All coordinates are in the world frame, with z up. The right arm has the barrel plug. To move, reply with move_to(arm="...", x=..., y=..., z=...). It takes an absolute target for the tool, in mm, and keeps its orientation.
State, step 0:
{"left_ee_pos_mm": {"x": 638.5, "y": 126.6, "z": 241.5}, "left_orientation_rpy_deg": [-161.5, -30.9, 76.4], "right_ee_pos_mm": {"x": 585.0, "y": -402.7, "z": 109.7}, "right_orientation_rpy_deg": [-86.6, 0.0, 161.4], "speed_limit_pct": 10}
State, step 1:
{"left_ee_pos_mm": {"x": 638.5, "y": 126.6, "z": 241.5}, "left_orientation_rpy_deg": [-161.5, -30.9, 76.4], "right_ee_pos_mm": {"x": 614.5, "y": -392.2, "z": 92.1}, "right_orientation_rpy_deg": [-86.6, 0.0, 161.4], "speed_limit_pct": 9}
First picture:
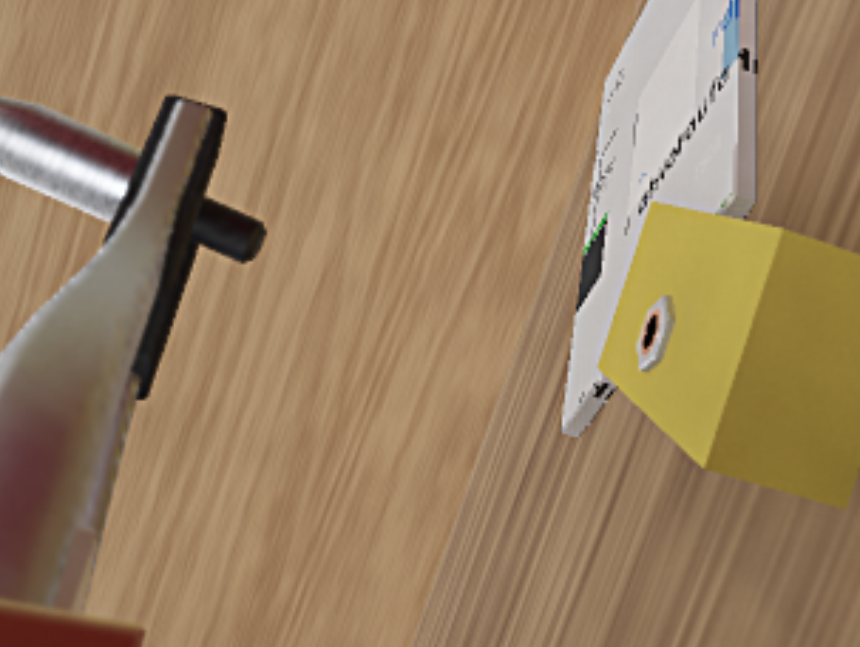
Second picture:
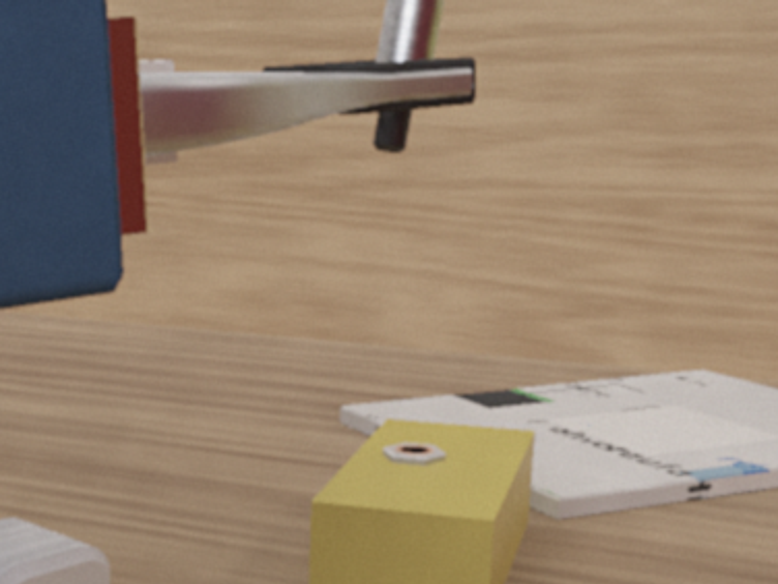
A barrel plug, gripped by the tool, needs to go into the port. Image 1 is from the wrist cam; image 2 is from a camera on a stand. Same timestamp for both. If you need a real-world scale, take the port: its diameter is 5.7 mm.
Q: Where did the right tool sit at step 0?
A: {"x": 585.0, "y": -402.7, "z": 109.7}
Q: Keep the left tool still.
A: move_to(arm="left", x=638.5, y=126.6, z=241.5)
